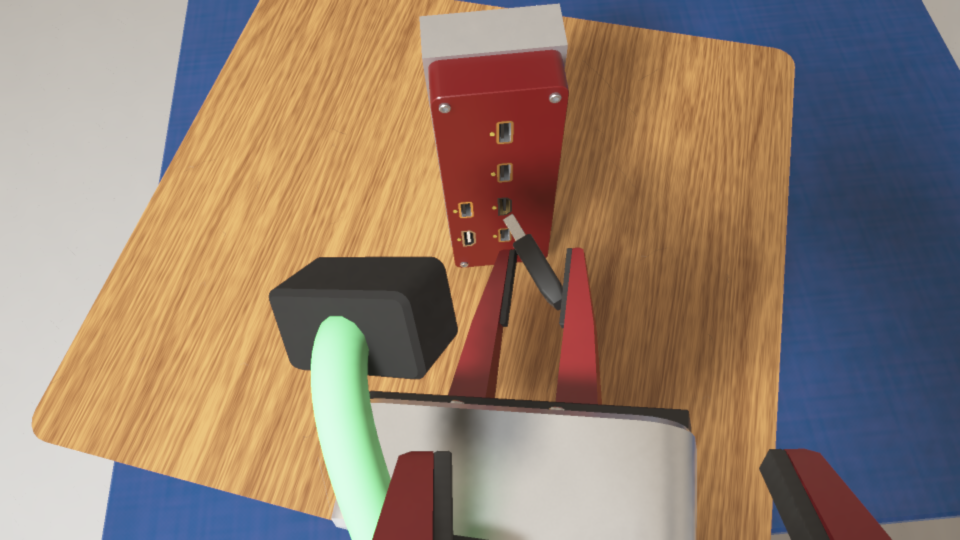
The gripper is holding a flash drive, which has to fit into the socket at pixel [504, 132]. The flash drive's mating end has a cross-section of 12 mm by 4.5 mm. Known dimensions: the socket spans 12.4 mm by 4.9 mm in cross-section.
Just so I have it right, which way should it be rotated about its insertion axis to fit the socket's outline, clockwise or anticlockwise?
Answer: Clockwise
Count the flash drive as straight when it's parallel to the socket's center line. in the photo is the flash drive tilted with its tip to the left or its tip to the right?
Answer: left
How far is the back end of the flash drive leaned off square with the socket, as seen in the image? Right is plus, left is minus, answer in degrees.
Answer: 21°
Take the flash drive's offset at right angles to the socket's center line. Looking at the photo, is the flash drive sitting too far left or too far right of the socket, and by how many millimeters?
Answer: Too far left, 2 mm
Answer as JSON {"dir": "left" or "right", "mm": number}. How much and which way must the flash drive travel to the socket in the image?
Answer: {"dir": "right", "mm": 2}
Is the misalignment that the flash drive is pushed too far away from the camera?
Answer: Yes
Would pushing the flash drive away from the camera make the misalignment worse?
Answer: Yes
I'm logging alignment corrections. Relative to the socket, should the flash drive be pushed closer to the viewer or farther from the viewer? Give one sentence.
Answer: It should be pushed closer to the viewer.
